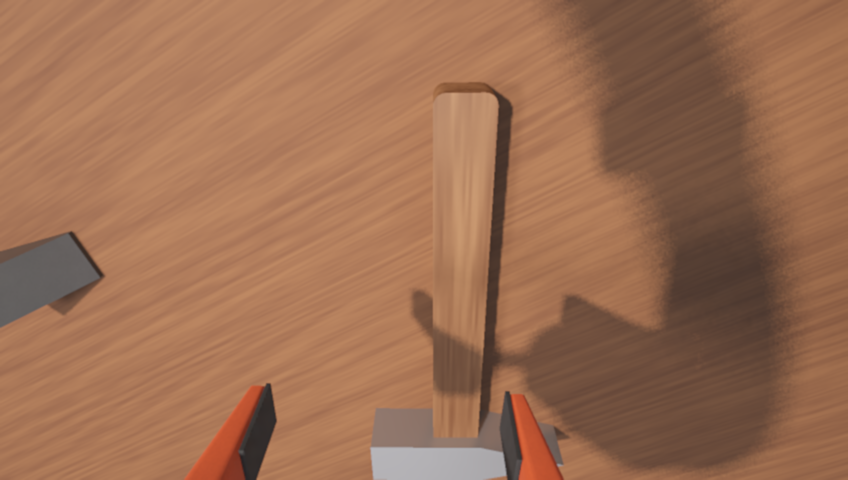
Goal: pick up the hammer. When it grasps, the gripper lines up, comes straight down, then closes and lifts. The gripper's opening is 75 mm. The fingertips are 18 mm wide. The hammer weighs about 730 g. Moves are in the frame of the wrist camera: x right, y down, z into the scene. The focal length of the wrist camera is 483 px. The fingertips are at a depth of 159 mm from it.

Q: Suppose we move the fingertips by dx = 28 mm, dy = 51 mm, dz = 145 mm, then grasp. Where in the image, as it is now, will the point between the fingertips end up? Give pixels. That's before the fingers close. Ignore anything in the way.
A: (450, 407)

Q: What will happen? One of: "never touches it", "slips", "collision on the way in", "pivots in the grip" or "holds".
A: holds

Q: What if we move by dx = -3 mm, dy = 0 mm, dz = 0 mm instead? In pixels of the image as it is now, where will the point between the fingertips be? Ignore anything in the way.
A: (379, 405)

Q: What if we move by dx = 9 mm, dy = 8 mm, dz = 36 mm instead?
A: (415, 395)
